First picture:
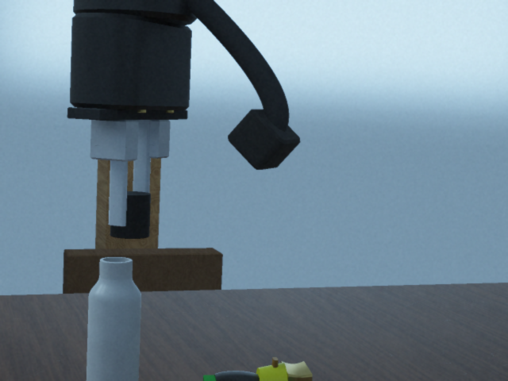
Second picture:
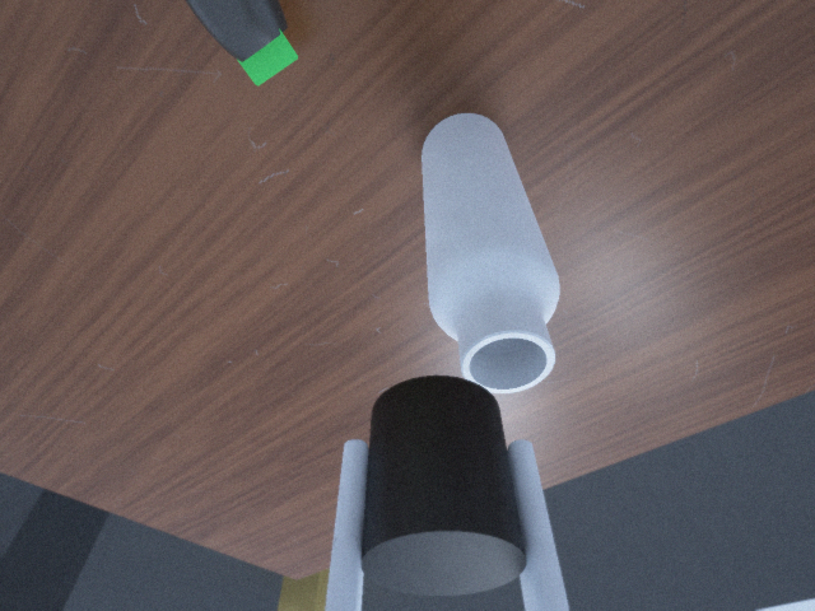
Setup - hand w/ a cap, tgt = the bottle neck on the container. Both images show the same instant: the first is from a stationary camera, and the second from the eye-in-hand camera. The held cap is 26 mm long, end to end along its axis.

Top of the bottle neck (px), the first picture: (116, 259)
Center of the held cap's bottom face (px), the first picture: (129, 235)
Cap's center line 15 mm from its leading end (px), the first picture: (130, 211)
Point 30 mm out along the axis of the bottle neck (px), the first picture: (117, 208)
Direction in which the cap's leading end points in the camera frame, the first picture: [-0.05, 0.99, 0.10]
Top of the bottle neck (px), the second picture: (507, 365)
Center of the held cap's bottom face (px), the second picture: (435, 415)
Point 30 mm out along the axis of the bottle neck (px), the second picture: (538, 512)
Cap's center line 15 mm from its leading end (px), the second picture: (439, 495)
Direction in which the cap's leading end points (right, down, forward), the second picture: [0.00, -0.66, 0.75]
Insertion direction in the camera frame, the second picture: [0.00, -0.66, 0.75]
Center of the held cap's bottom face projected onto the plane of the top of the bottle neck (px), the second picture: (432, 365)
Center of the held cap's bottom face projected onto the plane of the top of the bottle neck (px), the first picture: (129, 256)
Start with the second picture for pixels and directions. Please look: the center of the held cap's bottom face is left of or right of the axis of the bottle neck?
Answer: Left
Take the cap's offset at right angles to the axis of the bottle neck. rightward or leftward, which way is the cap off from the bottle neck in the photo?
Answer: leftward
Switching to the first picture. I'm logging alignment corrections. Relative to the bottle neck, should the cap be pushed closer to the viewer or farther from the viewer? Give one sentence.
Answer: It should be pushed closer to the viewer.
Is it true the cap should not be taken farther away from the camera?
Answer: Yes
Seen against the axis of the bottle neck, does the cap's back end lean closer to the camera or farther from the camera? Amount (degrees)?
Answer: 0°
